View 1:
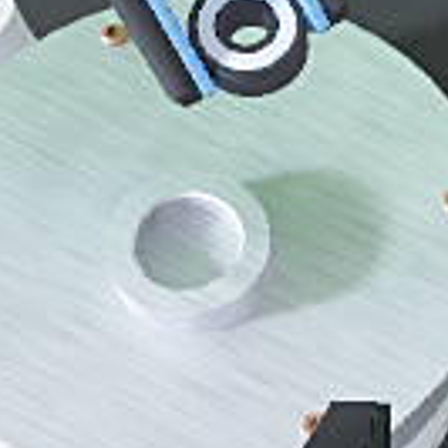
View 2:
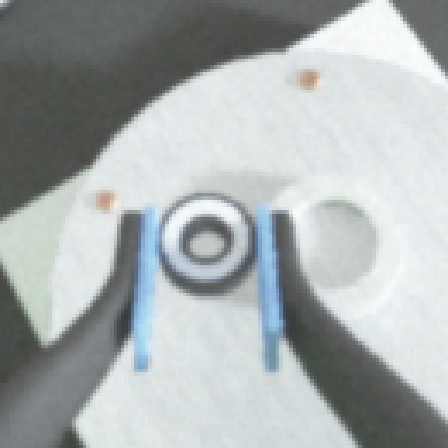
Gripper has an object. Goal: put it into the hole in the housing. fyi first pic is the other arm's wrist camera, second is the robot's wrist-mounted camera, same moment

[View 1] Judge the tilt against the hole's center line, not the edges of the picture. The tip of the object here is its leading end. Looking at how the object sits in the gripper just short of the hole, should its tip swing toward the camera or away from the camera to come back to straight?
Its tip should swing 9° toward the camera.
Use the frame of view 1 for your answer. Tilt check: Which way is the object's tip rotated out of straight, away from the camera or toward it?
The tip is rotated 9° away from the camera.
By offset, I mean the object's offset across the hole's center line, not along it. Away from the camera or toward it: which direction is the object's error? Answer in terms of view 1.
Away from the camera.
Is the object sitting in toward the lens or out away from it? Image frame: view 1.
out
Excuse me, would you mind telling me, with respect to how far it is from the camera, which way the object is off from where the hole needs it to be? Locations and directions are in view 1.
Too far from the camera
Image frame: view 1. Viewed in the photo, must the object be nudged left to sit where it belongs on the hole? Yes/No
Yes
